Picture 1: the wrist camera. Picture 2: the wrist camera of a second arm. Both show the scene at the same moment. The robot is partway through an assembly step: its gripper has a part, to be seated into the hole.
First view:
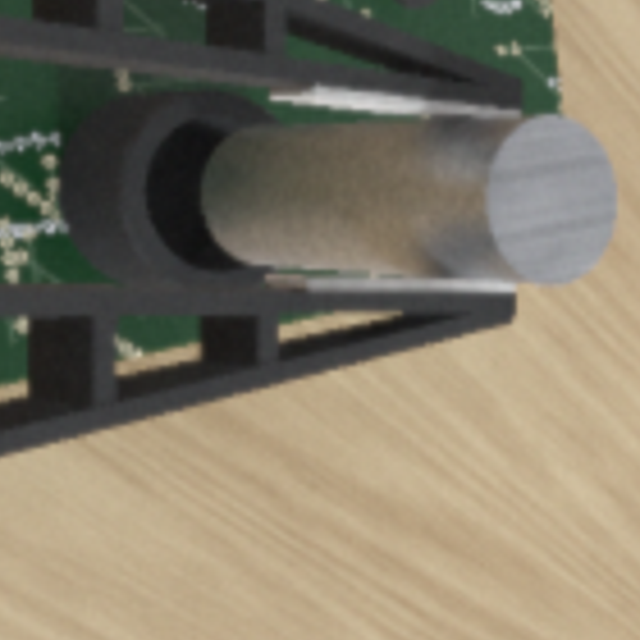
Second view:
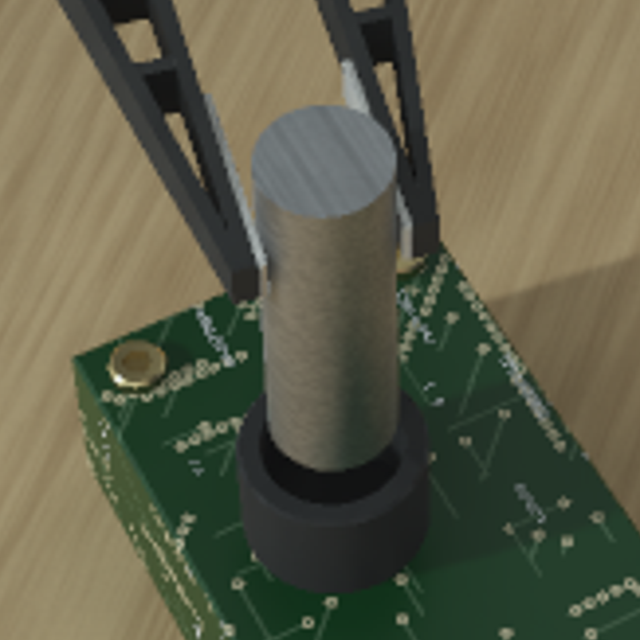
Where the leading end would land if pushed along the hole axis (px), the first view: x=230, y=195
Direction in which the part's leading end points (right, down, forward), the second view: [-0.02, 0.66, 0.75]
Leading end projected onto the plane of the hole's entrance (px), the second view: x=335, y=451
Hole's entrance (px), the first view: x=219, y=193
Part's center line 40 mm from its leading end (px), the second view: x=324, y=167
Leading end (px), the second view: x=333, y=415
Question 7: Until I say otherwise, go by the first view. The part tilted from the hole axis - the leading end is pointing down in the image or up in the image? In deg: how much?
0°
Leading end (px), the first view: x=266, y=196
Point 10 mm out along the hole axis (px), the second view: x=329, y=385
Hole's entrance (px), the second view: x=332, y=442
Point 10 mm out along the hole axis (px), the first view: x=275, y=195
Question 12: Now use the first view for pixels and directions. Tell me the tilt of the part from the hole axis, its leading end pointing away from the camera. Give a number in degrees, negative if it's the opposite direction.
-1
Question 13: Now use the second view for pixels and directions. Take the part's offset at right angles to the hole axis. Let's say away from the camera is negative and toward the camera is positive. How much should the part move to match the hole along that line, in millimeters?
-1.1 mm
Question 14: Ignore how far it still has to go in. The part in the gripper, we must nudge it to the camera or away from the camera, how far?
Away from the camera, 1.1 mm.
